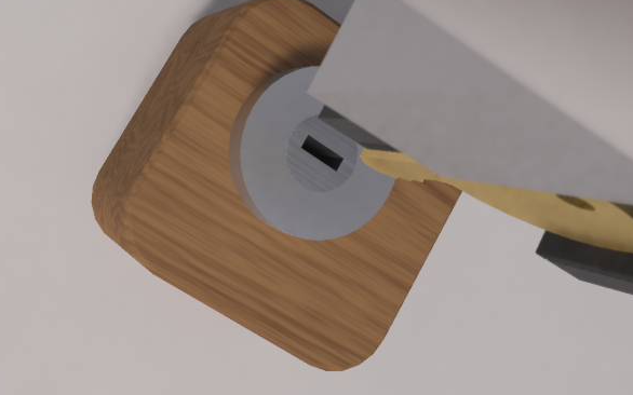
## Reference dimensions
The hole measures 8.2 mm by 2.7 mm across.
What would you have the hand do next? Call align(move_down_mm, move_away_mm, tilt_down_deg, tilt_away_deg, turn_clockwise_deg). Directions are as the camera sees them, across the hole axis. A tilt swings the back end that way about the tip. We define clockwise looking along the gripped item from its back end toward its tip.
align(-0.1, 0.0, 0, 0, 2)
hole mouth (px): (322, 153)
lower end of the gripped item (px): (373, 160)
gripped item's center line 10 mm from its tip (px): (408, 165)
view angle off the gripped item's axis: 29.7 degrees
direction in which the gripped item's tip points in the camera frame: [-0.29, 0.00, 0.96]
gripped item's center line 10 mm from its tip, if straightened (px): (408, 165)
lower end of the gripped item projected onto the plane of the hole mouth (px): (322, 153)
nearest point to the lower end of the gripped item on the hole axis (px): (373, 159)
